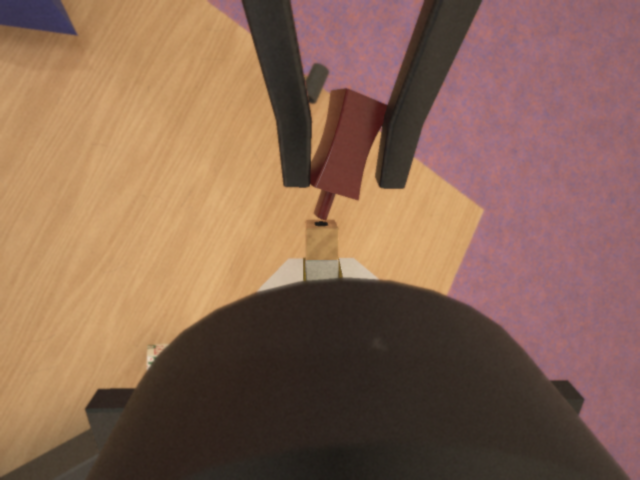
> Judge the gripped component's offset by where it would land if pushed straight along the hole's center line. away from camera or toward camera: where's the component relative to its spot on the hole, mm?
toward camera, 3.6 mm
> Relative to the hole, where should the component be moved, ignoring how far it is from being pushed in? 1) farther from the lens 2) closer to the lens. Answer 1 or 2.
1
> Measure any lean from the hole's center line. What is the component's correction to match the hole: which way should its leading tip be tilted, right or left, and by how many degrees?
Right, 19 degrees
